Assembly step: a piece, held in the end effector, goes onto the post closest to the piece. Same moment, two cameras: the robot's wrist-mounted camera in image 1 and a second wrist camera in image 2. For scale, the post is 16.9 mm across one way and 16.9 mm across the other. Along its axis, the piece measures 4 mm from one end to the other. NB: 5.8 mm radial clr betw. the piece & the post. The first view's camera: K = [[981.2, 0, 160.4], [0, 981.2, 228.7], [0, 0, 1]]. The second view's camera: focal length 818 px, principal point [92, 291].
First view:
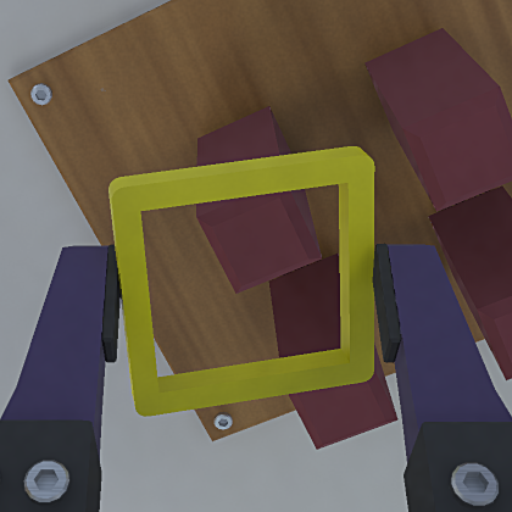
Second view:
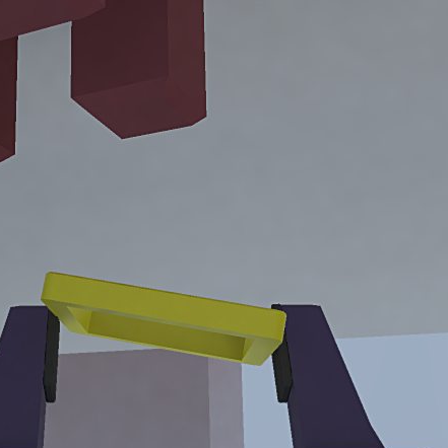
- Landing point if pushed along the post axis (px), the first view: [237, 196]
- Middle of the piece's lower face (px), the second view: [166, 310]
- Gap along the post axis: 30.5 mm
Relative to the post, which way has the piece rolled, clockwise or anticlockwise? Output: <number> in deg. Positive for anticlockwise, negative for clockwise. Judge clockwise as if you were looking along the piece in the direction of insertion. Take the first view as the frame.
-21
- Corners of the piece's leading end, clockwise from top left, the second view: [44, 269], [288, 311], [263, 343], [75, 310]
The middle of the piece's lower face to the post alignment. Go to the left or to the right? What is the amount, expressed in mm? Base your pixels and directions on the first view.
Right, 3.2 mm
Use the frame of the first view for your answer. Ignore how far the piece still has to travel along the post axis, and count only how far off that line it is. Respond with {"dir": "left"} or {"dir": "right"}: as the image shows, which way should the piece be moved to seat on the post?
{"dir": "right"}
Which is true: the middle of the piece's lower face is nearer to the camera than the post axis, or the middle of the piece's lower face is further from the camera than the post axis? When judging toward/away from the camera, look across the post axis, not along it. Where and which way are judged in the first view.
Nearer
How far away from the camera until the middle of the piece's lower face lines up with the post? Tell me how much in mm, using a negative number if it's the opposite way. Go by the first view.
9.3
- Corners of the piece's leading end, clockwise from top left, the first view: [106, 178], [363, 143], [364, 365], [132, 402]
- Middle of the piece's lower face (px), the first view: [243, 277]
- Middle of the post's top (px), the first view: [260, 242]
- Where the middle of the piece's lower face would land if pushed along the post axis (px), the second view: [163, 139]
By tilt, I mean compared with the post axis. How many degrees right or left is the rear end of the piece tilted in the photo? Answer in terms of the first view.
11° right.
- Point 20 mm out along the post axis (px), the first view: [267, 297]
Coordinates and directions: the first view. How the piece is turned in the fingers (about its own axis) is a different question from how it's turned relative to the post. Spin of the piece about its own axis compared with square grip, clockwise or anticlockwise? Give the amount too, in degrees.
Anticlockwise, 4°
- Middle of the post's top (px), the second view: [140, 118]
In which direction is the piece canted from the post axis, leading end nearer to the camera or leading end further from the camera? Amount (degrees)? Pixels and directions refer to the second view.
Nearer, 1°
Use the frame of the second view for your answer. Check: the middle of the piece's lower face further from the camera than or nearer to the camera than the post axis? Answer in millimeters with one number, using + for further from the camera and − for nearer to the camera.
9.0
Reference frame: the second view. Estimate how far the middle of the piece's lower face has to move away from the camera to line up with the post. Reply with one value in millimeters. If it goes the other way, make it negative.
-9.0
